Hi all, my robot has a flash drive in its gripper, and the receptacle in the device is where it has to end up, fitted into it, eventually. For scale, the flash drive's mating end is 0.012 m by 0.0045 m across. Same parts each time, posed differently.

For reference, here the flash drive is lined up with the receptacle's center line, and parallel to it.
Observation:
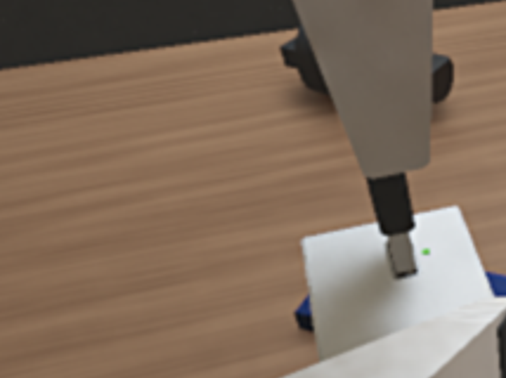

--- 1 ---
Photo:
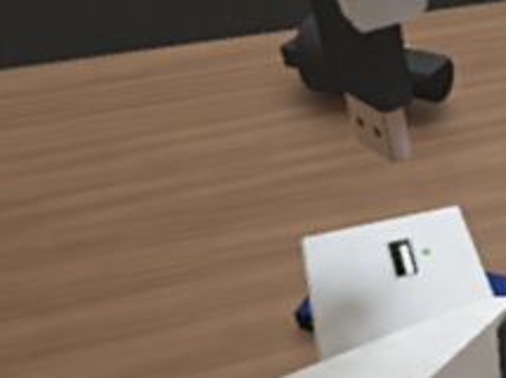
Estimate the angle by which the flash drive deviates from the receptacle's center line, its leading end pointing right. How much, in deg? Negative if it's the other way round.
0
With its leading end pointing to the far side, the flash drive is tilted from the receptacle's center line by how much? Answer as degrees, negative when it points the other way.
0
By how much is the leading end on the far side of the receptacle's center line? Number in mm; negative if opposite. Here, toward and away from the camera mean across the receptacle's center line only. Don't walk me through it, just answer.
2
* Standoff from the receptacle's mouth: 27 mm

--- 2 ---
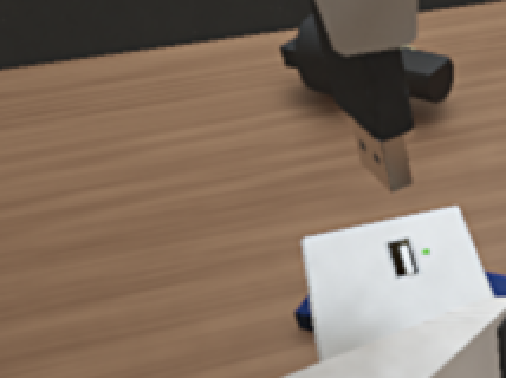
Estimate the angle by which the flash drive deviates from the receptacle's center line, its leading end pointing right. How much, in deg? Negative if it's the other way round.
0
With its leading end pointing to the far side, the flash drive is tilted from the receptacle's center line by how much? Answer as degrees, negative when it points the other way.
0
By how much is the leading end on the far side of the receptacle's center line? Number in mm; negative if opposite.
-10
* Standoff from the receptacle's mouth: 29 mm

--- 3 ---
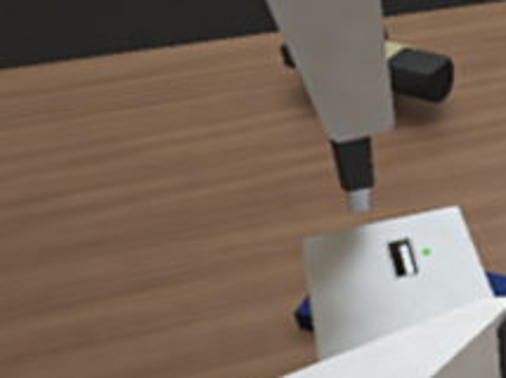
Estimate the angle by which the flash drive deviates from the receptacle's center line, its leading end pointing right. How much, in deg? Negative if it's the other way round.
-4
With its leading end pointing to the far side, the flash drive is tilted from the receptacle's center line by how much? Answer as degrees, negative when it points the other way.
20
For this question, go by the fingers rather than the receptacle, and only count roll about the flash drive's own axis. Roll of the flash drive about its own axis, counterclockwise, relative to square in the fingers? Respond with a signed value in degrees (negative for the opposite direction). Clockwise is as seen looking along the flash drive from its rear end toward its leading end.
2
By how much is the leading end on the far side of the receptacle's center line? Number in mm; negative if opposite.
25
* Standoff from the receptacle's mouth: 3 mm

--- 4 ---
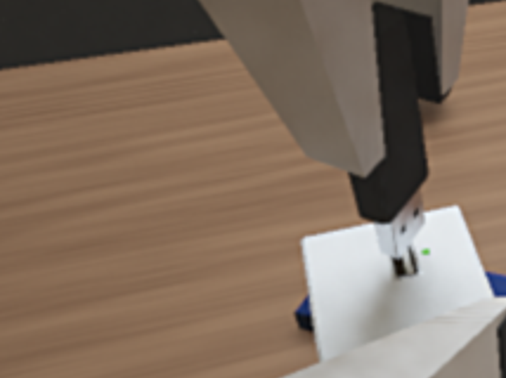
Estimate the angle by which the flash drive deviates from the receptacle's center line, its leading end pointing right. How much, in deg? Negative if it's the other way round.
0
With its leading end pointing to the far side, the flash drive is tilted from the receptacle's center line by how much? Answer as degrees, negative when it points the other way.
6
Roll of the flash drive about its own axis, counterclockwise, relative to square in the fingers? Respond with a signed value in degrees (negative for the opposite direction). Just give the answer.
2
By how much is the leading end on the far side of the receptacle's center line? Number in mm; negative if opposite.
-1
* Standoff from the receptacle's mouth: 6 mm

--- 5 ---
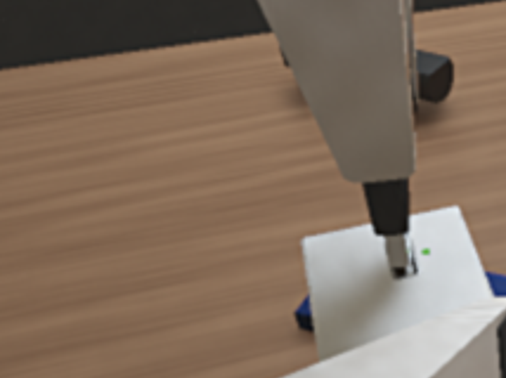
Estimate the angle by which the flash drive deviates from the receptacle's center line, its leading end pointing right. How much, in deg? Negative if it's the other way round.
-1
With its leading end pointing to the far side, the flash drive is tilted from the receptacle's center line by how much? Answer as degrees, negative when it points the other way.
7
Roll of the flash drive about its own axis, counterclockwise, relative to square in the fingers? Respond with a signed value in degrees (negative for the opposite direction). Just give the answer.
0
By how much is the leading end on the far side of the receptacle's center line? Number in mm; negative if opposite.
0
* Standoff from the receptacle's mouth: 3 mm

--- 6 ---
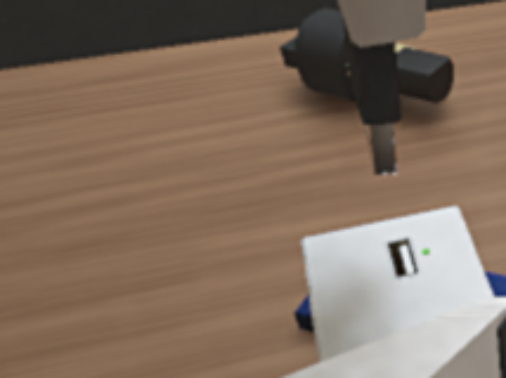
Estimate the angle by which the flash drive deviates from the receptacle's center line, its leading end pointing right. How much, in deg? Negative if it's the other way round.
-6
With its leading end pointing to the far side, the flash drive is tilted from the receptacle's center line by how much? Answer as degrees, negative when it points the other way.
-2
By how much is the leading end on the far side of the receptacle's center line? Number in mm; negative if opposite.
3
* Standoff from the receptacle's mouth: 23 mm
